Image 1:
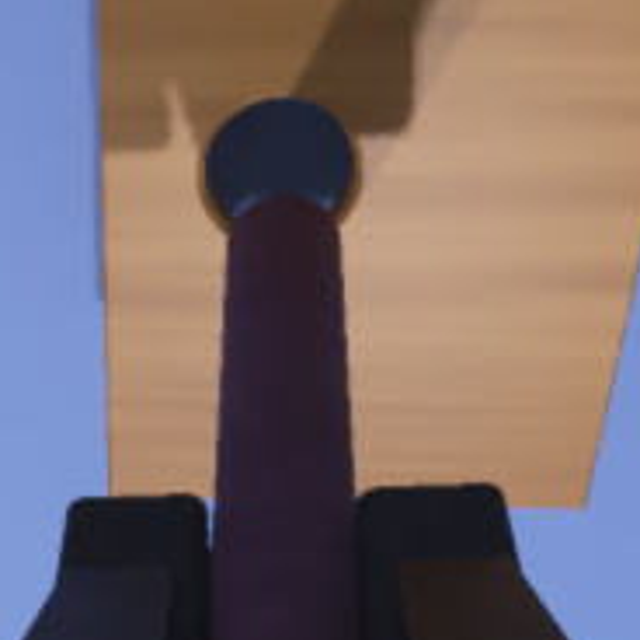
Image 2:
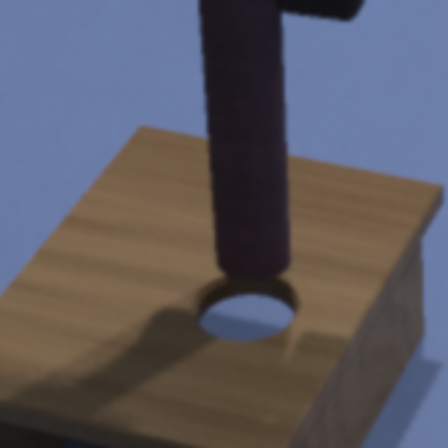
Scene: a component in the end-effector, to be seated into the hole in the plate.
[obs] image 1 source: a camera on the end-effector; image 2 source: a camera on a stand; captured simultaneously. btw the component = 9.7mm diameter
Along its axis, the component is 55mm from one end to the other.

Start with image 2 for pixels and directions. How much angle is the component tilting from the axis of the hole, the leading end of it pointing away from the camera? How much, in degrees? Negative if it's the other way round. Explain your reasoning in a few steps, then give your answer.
If it were straight, the component would be seen about 54° from end-on
It's seen about 58° from end-on
Its back end leans 58 - 54 = 4° farther from the camera, so its leading end points closer to the camera
=> -4
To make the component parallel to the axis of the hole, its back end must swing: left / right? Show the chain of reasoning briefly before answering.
Leading end at (253, 260)
30 mm back along its center line: (242, 37)
If it were straight, that would be at (229, 47)
The difference has a component of 13.3 px right
At about 8.58 px/mm, that's 13.3 / 8.58 = 1.6 mm
Its back end leans asin(1.6 / 30) = 3° that way, so its leading end points left
=> left
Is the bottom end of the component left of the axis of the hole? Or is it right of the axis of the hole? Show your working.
Leading end at (253, 260), hole at (245, 305)
Gap along the axis ≈ 3.6 mm
Pushed straight in, it lands at (256, 283)
Its miss has a component of 13.3 px right
Scale that way ≈ 7.73 px/mm
Offset = 13.3 / 7.73 = 1.7 mm
=> right
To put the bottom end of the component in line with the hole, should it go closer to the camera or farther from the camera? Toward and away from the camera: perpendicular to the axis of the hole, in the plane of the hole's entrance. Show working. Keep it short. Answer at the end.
Image 2: leading end at (253, 260), hole at (245, 305)
Image 1: leading end at (283, 246), hole at (279, 174)
Let g be the gap along the axis, d the offset away from image 2's camera, and s the offset to the right in image 2
s ≈ 1.7 mm
In image 2 it looks 5.6 mm out along the axis: 0.79 g + 0.61 d = 5.6
In image 1 it looks 5.8 mm out along the axis: 0.4 g + 0.85 d + 0.35 s = 5.8
Solving: g = 3.7 mm, d = 4.4 mm
=> closer
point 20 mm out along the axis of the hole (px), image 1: (283, 286)
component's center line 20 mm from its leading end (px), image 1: (284, 388)
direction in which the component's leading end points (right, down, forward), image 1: [0.09, -0.69, 0.72]
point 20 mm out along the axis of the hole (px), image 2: (229, 171)
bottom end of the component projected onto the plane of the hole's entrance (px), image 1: (282, 227)
